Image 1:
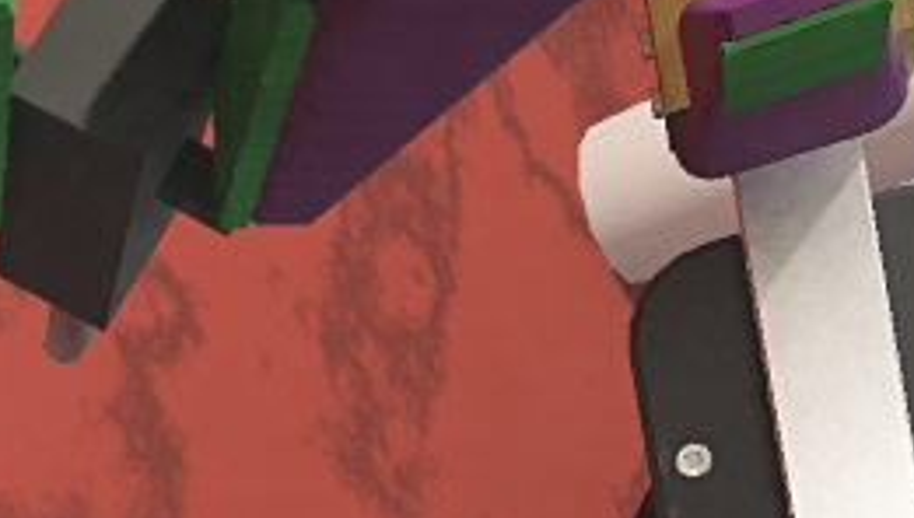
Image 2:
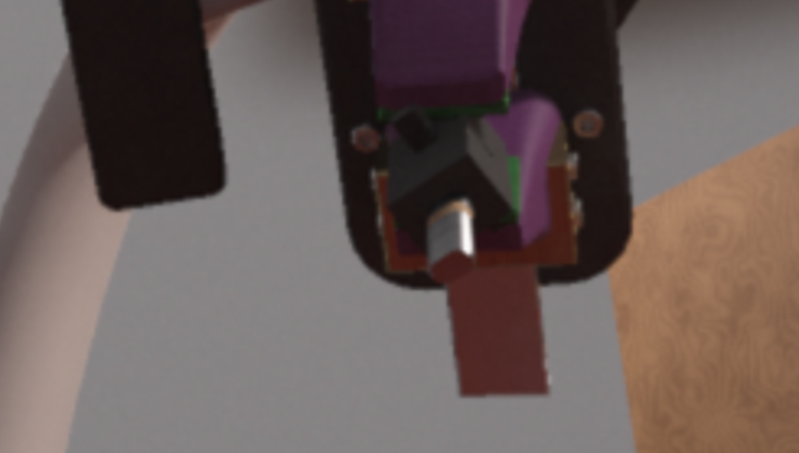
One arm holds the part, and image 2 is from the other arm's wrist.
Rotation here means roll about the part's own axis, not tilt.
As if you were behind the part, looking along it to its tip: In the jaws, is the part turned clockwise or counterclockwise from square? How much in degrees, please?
Clockwise, 30 degrees

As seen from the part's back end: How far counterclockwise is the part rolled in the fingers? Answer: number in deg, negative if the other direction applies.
-30

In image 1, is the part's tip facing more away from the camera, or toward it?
Away
